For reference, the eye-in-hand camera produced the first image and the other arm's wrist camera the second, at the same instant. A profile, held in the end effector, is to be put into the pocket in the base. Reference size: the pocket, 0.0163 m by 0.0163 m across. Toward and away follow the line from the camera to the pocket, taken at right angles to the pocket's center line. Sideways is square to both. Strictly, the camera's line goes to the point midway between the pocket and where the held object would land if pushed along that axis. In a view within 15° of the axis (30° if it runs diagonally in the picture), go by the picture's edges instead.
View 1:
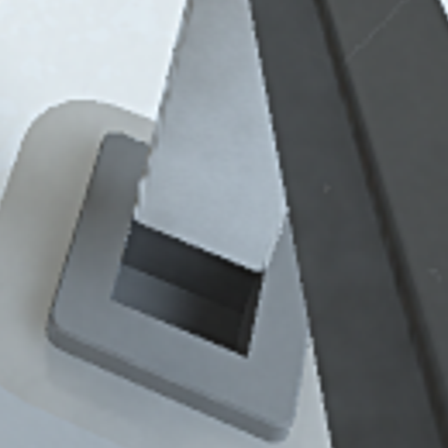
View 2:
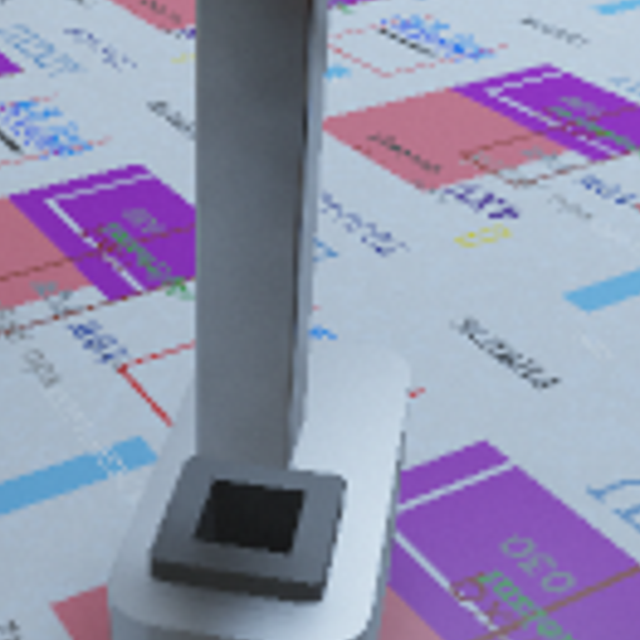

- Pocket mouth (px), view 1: (192, 266)
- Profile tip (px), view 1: (211, 188)
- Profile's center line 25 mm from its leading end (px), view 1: (249, 63)
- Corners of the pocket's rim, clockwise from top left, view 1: (141, 183), (272, 235), (247, 358), (109, 299)
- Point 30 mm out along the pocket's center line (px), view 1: (235, 128)
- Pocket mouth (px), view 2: (250, 515)
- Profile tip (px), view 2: (251, 434)
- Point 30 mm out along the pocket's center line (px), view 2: (252, 366)
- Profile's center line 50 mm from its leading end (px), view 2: (260, 143)
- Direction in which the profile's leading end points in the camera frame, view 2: [0.01, 0.82, 0.57]
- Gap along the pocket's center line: 17.3 mm
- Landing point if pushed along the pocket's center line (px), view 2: (250, 517)
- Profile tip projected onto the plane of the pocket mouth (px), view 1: (187, 265)
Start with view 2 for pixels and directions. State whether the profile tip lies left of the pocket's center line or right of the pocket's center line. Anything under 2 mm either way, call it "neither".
neither
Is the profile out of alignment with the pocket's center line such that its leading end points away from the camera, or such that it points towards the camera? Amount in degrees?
Away, 0.5°
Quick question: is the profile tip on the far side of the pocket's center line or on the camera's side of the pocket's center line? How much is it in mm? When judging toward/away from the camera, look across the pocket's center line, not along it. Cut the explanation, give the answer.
Camera's side, 0.5 mm
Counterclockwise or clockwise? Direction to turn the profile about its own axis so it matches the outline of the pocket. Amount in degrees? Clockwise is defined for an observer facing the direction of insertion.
Counterclockwise, 0.6°
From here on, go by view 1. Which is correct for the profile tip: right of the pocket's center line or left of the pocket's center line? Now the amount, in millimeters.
Left, 0.5 mm
